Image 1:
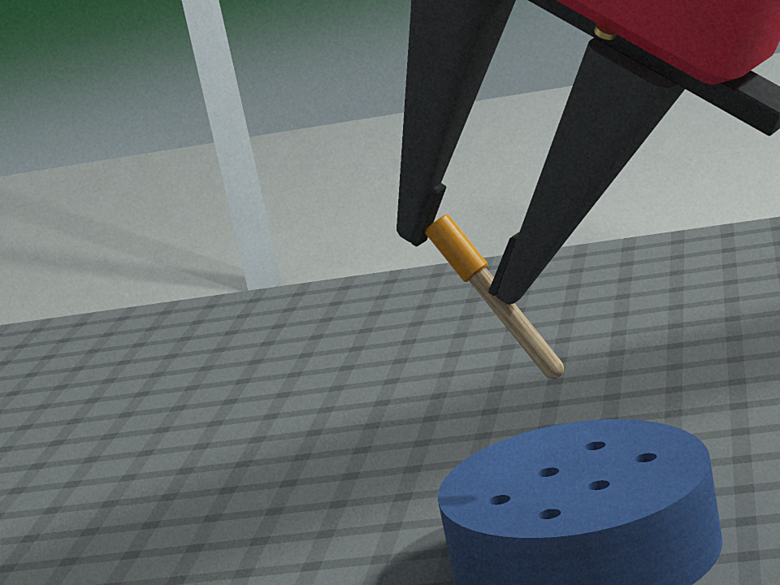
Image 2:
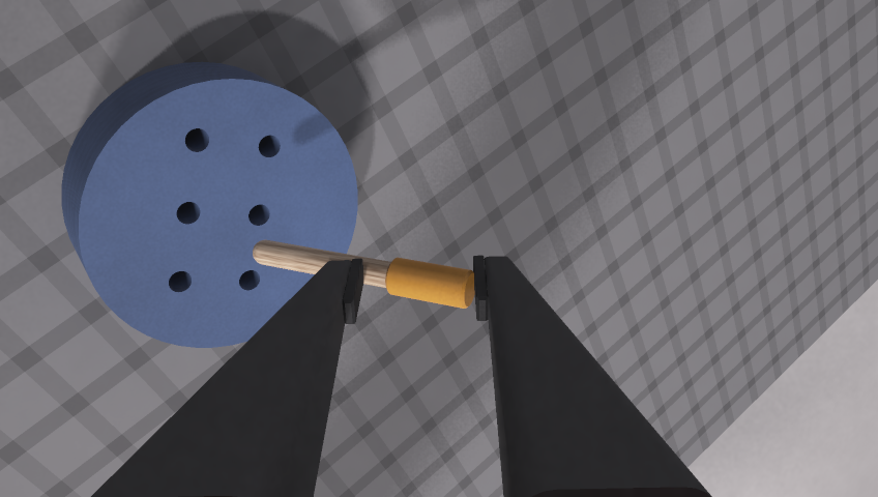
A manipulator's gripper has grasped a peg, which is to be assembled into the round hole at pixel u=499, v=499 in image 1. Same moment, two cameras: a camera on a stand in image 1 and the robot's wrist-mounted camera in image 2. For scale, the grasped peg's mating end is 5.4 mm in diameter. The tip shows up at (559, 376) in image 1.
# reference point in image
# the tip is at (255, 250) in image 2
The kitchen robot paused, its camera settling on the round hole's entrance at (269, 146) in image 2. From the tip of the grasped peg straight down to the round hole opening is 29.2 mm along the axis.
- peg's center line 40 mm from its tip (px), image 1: (459, 251)
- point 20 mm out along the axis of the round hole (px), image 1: (485, 427)
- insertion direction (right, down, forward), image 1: [0.19, 0.94, 0.29]
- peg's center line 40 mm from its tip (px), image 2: (425, 281)
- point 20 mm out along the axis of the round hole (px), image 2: (302, 168)
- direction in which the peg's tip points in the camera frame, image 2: [-0.92, -0.15, 0.36]
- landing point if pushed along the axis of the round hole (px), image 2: (212, 207)
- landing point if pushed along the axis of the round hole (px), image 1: (578, 483)

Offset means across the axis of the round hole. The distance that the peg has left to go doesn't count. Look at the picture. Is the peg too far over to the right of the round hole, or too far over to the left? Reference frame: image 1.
right

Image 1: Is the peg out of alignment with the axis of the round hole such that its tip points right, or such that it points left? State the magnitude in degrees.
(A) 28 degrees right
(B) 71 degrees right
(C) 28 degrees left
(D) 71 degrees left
A

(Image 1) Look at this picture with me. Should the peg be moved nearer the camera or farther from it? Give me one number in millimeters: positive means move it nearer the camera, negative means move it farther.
+1 mm

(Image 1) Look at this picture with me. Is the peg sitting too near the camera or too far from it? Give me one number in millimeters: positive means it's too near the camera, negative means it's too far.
-1 mm

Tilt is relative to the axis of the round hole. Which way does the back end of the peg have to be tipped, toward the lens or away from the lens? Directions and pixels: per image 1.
Toward the lens

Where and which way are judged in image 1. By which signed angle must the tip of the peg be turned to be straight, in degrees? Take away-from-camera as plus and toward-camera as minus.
+21°
